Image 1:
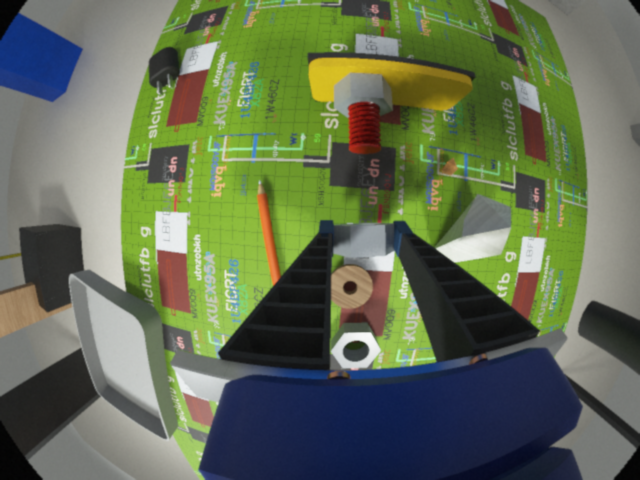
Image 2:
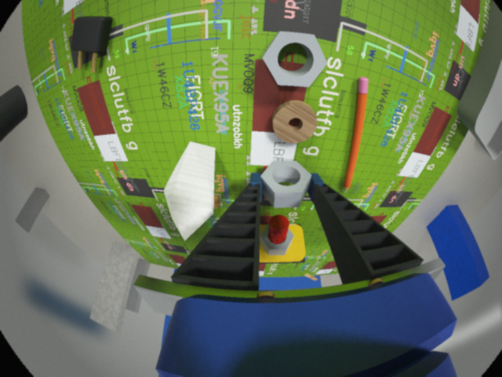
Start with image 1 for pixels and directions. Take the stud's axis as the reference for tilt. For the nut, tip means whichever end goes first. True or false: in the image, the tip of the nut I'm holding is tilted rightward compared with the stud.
False
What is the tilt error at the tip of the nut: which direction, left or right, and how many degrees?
Left, 2°
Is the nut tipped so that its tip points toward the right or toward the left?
Its tip points toward the left.
